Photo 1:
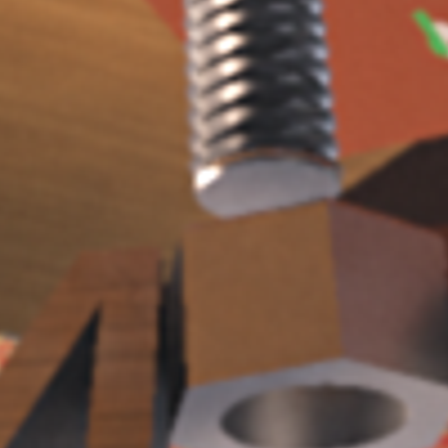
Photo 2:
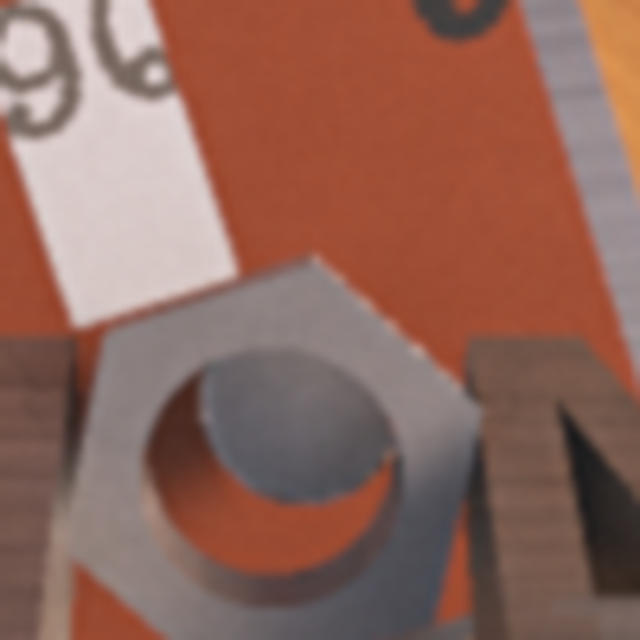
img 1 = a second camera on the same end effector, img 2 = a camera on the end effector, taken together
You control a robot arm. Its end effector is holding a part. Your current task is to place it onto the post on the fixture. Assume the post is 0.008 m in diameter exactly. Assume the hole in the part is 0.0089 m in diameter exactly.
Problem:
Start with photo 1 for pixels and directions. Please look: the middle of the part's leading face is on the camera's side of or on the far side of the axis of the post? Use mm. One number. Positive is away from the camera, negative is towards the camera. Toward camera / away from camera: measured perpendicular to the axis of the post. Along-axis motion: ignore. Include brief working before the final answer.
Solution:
Leading end at (300, 259), post at (268, 192)
Gap along the axis ≈ 3.8 mm
Pushed straight on, it lands at (293, 179)
Its miss has a component of 11.8 px towards the camera
Scale that way ≈ 8.6 px/mm
Offset = 11.8 / 8.6 = 1.4 mm
Final answer: -1.4

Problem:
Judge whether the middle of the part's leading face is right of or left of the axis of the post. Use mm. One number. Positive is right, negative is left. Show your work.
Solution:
Leading end at (300, 259), post at (268, 192)
Gap along the axis ≈ 3.8 mm
Pushed straight on, it lands at (293, 179)
Its miss has a component of 25.9 px right
Scale that way ≈ 19.36 px/mm
Offset = 25.9 / 19.36 = 1.3 mm
Final answer: 1.3
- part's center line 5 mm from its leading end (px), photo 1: (310, 375)
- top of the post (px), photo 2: (305, 404)
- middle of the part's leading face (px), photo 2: (270, 453)
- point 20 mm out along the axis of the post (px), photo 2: (319, 477)
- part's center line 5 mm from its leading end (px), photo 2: (271, 472)
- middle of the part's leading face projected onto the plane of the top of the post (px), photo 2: (269, 440)
